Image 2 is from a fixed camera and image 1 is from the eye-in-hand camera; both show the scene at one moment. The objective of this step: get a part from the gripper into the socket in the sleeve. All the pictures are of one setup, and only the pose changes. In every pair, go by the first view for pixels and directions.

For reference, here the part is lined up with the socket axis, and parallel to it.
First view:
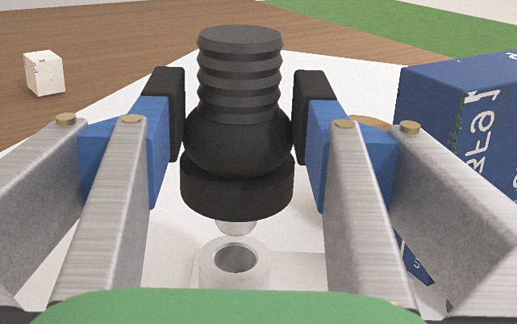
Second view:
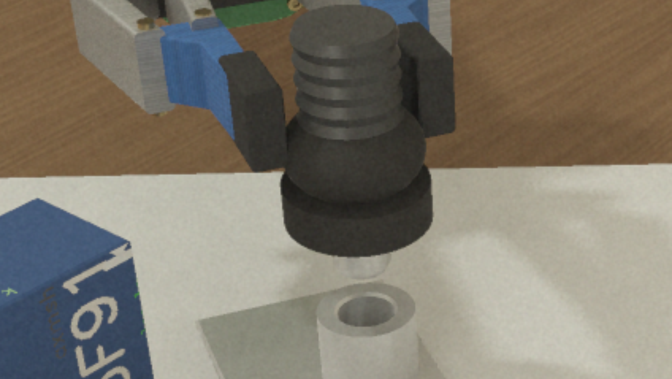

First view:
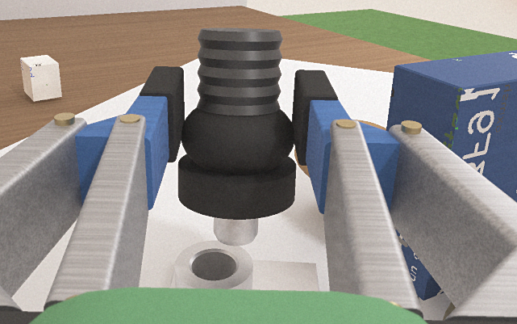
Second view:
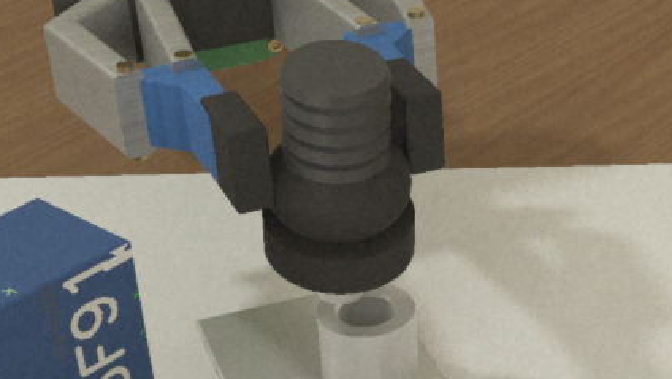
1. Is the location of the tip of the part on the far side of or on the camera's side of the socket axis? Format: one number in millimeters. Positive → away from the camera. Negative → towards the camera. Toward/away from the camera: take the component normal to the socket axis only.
1.7
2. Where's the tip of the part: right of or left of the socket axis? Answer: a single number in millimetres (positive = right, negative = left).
7.2
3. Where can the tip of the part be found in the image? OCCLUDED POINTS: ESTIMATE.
(235, 236)
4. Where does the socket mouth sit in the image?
(214, 263)
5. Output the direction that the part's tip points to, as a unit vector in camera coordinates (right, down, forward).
[-0.02, 0.98, 0.19]
